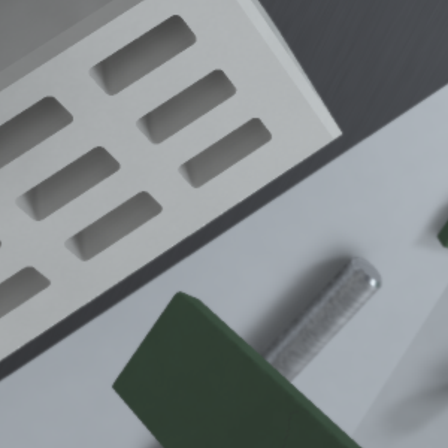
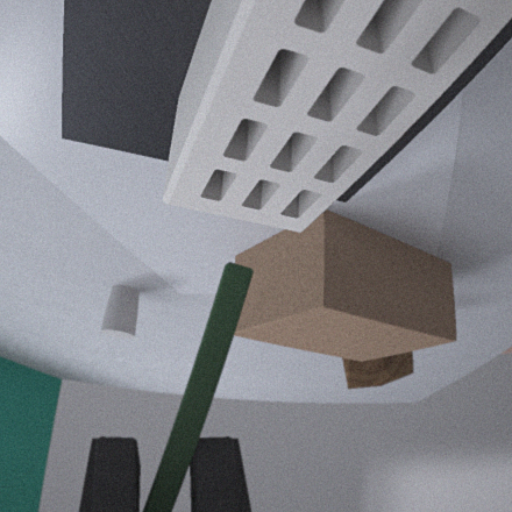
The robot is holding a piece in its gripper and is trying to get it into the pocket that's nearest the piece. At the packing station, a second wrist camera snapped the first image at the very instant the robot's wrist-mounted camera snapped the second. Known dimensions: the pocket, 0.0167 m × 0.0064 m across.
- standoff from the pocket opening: 30.3 mm
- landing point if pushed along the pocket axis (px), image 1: (124, 209)
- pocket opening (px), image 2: (244, 141)

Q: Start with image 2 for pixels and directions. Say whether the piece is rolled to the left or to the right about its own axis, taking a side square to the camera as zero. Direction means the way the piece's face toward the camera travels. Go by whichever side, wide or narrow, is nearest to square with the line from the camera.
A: right
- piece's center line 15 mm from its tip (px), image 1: (215, 402)
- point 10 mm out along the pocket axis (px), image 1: (122, 265)
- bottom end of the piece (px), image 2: (238, 266)

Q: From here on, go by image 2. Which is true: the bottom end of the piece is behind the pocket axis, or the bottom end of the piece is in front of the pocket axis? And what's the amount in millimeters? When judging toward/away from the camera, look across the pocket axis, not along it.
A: behind, 3.8 mm

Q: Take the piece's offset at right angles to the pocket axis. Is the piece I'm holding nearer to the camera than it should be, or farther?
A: It's farther than it should be.

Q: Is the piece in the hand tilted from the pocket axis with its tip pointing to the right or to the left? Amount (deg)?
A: right, 12°

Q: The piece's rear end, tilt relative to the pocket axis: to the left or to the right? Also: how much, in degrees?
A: left, 12°
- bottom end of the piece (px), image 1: (155, 341)
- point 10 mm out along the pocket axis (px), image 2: (242, 176)

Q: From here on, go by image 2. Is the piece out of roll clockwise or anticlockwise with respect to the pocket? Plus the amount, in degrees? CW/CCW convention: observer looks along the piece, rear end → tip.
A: anticlockwise, 12°

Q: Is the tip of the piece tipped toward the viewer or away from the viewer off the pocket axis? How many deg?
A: toward, 19°

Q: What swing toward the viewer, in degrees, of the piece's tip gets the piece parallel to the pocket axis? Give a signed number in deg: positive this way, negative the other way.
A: -19
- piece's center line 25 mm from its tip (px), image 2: (204, 375)
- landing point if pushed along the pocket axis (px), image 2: (247, 150)
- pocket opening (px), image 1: (114, 226)

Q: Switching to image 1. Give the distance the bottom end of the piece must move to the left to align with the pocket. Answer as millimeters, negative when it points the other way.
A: 2.3

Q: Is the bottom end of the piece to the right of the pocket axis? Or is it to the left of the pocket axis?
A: right
